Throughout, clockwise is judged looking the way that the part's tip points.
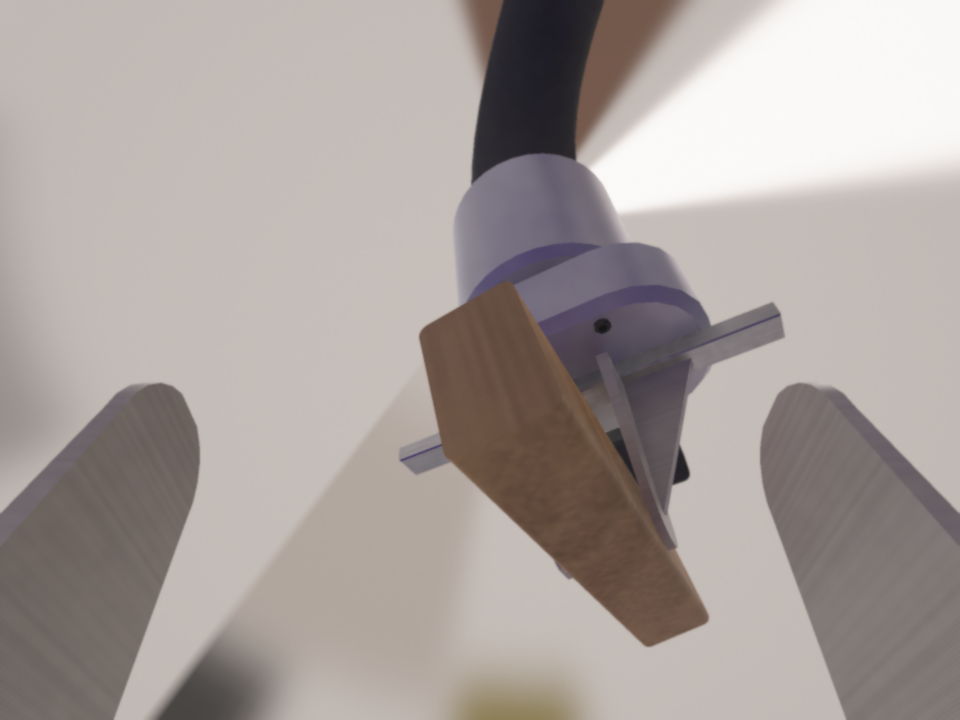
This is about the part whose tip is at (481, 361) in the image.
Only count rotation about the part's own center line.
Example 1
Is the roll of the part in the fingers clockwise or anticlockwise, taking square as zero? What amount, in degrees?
8 degrees clockwise
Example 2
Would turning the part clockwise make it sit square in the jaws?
No
